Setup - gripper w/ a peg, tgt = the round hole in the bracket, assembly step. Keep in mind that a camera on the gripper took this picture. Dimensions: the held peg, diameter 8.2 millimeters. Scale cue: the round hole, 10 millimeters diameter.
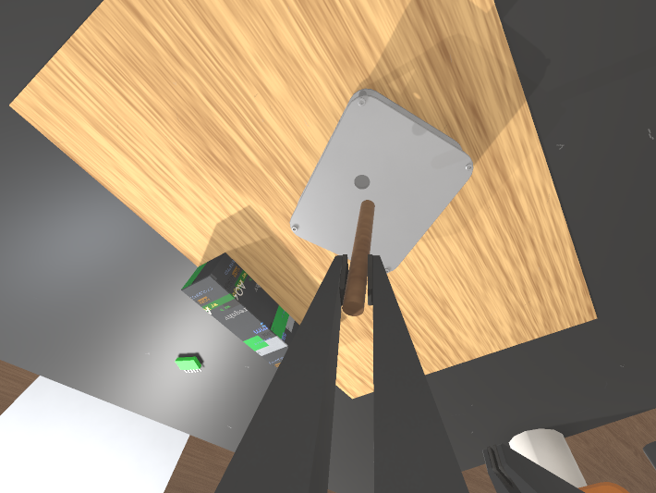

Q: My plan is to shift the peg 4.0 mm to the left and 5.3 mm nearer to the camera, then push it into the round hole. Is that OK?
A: Not yet. Swing the peg's back end 4° to the right and 3° nearer to the camera, pivoting on its tip. Then make that move, and guide it straight in.

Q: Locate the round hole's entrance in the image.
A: (362,182)

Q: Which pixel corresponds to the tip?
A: (367,206)

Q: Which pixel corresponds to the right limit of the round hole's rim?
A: (369,182)

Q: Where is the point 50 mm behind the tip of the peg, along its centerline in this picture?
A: (359,264)

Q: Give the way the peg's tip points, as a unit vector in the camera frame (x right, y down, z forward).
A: [0.08, -0.56, 0.83]

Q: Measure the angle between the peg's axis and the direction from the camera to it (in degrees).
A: 31°

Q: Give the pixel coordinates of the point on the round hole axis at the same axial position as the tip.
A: (361,197)

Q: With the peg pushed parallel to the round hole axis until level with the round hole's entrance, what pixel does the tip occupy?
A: (368,189)
